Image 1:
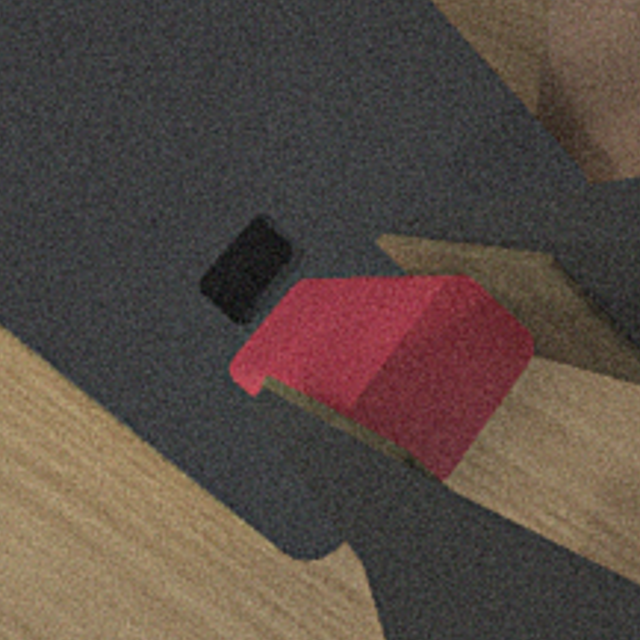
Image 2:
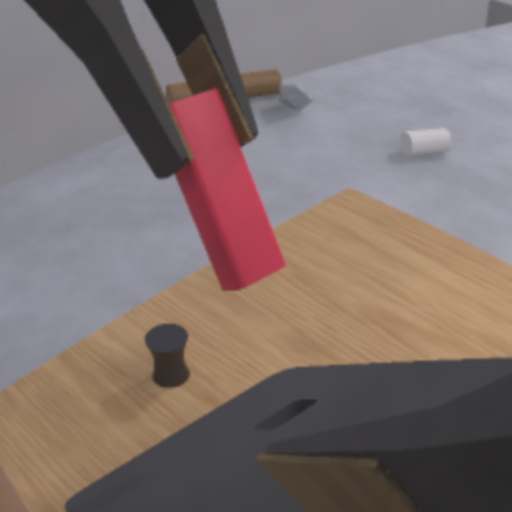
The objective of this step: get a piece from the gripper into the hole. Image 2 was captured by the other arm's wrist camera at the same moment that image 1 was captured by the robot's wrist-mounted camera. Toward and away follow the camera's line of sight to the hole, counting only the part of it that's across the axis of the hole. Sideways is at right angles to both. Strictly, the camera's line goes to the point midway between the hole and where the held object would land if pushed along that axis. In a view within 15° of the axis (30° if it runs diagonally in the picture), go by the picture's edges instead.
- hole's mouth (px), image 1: (252, 269)
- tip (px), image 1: (295, 347)
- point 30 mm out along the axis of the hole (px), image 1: (306, 282)
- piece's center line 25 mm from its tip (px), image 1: (347, 357)
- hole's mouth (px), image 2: (285, 414)
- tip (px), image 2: (254, 278)
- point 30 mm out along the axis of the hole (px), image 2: (245, 325)
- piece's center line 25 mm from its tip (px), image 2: (223, 201)
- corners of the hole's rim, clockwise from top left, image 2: (249, 428), (297, 399), (320, 399), (272, 431)
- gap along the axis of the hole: 41.1 mm
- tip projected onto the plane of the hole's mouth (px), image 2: (306, 398)
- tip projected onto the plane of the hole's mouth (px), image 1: (223, 317)
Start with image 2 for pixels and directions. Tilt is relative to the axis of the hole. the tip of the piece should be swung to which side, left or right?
right
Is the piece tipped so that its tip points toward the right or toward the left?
Its tip points toward the left.
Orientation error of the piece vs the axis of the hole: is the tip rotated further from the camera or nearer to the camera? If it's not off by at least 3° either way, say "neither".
further
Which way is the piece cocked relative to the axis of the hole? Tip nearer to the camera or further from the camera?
further
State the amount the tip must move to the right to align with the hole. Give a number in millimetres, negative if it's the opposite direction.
-8.1
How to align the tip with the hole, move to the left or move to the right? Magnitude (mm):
8.1 mm left
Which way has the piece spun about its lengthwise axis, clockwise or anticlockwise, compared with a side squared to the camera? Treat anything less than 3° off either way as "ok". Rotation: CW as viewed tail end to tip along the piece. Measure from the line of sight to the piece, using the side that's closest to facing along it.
anticlockwise
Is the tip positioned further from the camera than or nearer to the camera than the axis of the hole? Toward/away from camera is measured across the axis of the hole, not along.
further
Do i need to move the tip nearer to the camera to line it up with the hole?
yes
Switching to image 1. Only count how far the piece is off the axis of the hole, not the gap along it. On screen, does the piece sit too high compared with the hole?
No
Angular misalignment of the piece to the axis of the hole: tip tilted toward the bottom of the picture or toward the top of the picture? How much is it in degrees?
3° down
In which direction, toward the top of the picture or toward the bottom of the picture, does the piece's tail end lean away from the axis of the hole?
up
